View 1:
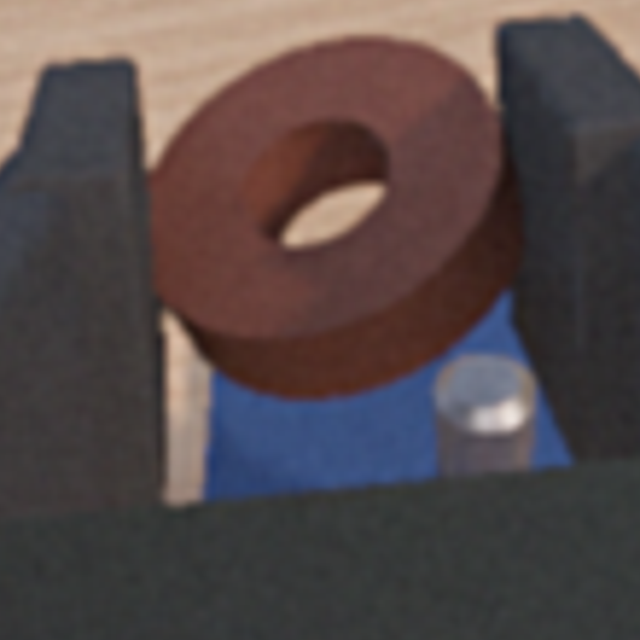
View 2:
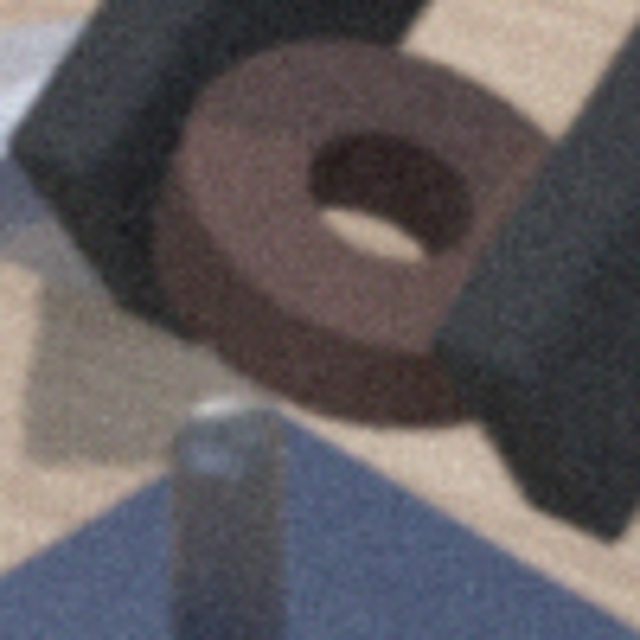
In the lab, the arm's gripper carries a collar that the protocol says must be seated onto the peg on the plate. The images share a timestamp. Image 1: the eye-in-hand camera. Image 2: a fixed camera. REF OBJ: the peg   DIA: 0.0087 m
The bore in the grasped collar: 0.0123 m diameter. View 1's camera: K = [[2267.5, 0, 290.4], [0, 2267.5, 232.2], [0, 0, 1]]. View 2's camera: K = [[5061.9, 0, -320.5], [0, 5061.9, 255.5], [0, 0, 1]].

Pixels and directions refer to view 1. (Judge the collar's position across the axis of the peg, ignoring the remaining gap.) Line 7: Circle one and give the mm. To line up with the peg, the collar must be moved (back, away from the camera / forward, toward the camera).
Back, away from the camera, 1.7 mm

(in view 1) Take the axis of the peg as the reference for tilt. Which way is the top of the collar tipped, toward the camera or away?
toward

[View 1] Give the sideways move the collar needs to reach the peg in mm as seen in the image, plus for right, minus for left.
+10.9 mm

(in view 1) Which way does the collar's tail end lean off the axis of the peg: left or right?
left

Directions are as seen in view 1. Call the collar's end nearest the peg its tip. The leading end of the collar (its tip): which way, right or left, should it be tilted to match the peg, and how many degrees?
Left, 17°
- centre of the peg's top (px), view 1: [485, 381]
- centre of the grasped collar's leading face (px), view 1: [350, 247]
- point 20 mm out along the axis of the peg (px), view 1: [487, 218]
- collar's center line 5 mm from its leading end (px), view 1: [329, 208]
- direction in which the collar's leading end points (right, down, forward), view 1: [0.34, 0.61, 0.72]
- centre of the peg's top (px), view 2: [227, 425]
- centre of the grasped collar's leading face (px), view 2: [355, 275]
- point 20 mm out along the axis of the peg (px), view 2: [227, 208]
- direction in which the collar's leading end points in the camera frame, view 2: [-0.19, 0.67, 0.72]
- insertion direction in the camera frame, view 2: [0.06, 0.80, 0.60]
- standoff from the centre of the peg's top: 18.8 mm
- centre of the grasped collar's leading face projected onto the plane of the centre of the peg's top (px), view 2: [351, 480]
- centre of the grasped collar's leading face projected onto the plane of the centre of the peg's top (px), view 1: [357, 399]
